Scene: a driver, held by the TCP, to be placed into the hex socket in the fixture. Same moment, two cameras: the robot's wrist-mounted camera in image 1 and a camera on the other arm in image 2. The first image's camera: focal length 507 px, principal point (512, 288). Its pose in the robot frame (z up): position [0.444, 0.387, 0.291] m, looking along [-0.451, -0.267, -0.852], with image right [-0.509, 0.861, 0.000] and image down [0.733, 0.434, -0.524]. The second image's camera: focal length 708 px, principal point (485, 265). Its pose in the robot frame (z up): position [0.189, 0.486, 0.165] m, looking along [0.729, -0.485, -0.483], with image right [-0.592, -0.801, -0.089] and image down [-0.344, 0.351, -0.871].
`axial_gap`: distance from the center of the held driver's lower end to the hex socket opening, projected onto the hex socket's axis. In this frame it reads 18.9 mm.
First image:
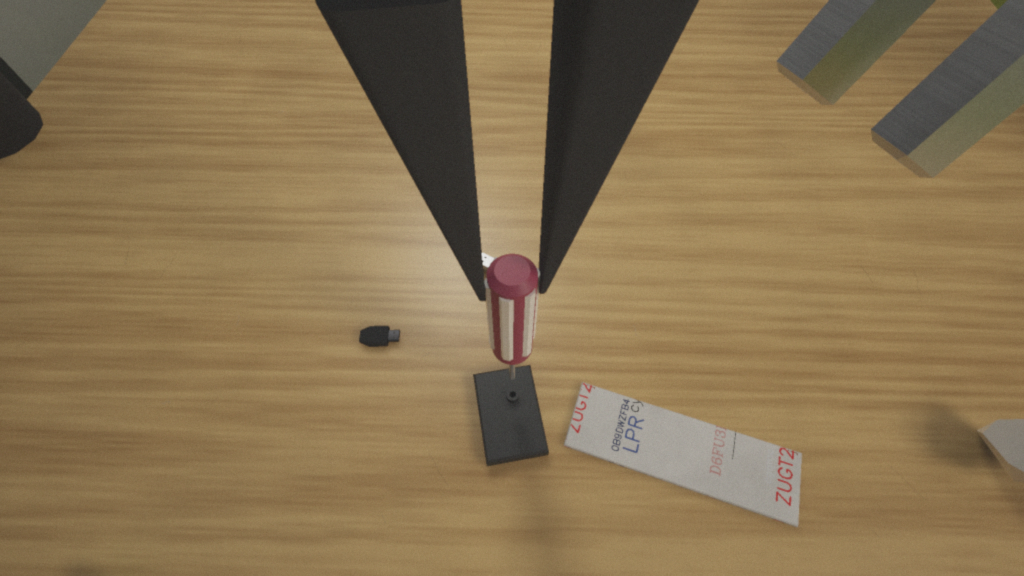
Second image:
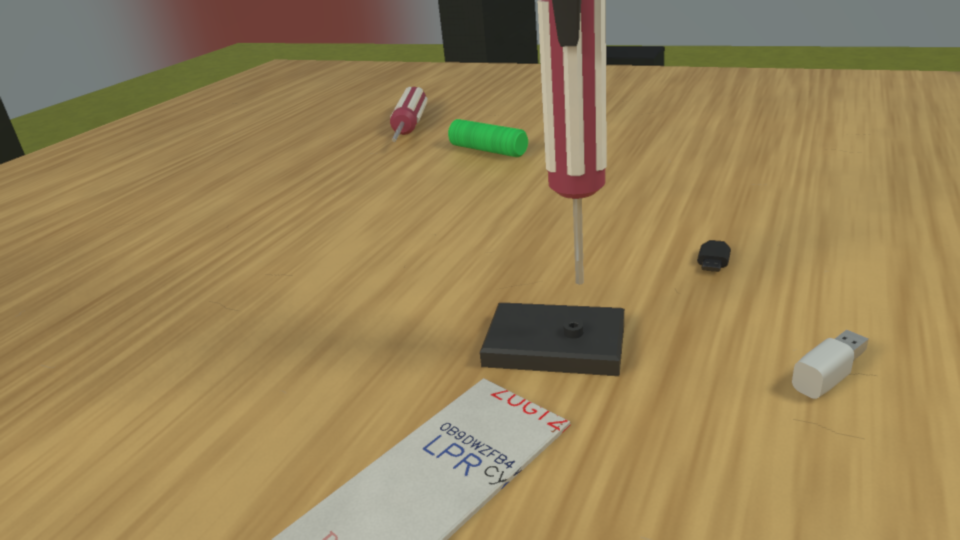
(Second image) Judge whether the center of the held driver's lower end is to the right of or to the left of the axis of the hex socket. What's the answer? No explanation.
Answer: right
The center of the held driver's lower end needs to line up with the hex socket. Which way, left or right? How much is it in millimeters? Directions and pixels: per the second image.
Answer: left, 2.8 mm
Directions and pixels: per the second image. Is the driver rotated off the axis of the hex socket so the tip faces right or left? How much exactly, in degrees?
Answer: 0.0 degrees
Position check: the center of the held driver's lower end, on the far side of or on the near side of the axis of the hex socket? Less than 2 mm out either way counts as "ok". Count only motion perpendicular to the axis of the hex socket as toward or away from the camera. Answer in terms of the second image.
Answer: ok
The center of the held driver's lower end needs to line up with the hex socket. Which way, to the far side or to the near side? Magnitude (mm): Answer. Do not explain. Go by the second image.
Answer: far side, 0.6 mm
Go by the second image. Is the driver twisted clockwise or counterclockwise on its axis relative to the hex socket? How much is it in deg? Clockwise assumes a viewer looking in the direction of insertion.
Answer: Unclear from this view: somewhere between 18.0 degrees clockwise and 25.0 degrees counterclockwise. I'd look again from closer, or from another side.
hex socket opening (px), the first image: (512, 394)
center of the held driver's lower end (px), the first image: (512, 377)
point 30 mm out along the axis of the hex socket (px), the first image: (512, 374)
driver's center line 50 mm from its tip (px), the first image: (512, 336)
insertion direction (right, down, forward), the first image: [0.00, 0.52, 0.85]
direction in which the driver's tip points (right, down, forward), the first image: [0.00, 0.52, 0.85]
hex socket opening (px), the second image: (573, 324)
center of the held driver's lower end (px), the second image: (579, 282)
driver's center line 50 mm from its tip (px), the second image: (576, 153)
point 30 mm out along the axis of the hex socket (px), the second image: (570, 255)
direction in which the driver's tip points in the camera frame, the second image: [0.09, 0.87, 0.48]
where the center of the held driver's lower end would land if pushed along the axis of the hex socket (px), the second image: (580, 325)
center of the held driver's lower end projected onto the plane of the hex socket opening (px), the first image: (512, 389)
